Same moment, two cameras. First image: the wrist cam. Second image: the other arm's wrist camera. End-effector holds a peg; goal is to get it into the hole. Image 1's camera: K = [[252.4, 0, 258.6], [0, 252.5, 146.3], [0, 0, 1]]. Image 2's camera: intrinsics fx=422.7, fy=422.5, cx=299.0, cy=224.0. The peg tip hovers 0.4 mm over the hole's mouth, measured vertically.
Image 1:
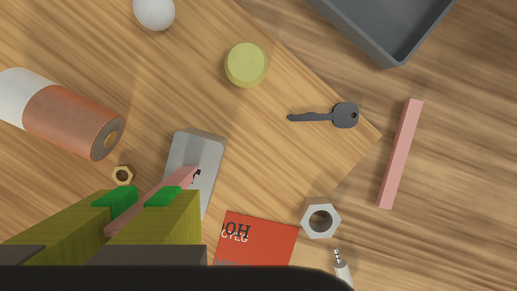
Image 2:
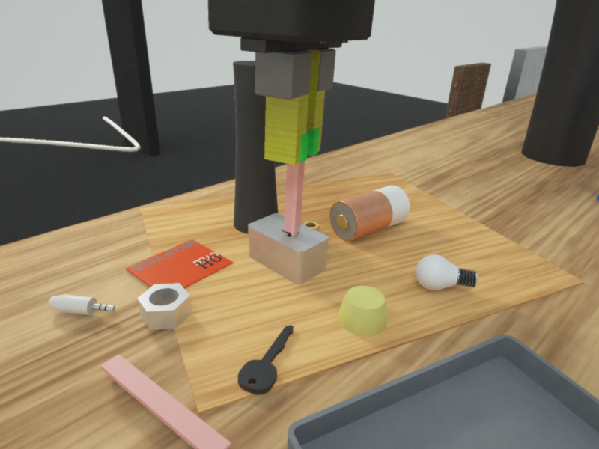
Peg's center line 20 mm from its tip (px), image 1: (179, 183)
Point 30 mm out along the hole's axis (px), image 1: (176, 192)
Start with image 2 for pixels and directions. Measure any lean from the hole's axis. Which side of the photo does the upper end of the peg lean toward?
The right.
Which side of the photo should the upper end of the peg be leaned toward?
The left.
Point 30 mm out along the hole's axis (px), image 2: (289, 192)
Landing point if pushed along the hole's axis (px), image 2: (291, 232)
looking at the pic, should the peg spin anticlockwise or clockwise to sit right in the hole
clockwise
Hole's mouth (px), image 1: (190, 175)
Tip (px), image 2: (291, 232)
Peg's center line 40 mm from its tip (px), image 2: (294, 177)
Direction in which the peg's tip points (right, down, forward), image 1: [0.00, -0.17, 0.99]
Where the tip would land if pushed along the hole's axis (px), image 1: (190, 173)
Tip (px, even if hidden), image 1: (189, 173)
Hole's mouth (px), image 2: (288, 232)
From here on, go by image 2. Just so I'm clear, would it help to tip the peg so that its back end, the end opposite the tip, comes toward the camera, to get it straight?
Yes
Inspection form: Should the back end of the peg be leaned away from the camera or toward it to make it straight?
The back end should be leaned 2° toward the camera.
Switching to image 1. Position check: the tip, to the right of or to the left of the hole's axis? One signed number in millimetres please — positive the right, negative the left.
-0.4
